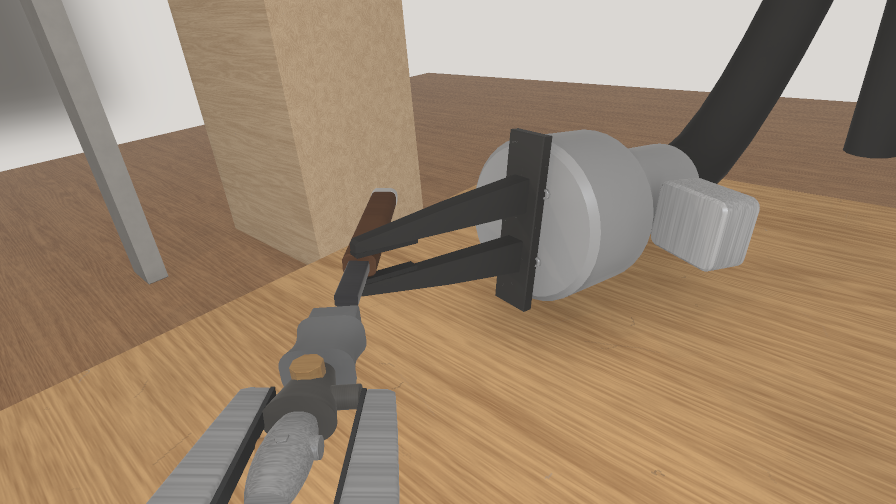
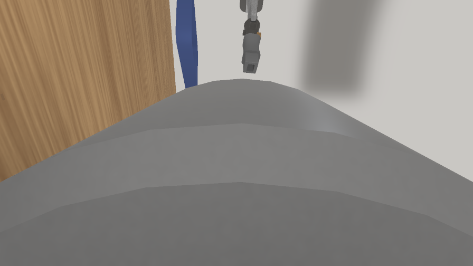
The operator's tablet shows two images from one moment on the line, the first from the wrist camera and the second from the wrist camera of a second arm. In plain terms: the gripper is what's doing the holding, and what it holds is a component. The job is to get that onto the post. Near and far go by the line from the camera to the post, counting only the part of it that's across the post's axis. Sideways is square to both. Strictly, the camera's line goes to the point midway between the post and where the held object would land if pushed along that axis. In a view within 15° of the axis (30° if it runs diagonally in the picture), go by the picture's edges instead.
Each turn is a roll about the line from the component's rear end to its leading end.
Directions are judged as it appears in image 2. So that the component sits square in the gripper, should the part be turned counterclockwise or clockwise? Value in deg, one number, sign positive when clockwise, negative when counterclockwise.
-5
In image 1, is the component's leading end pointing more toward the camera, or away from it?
away
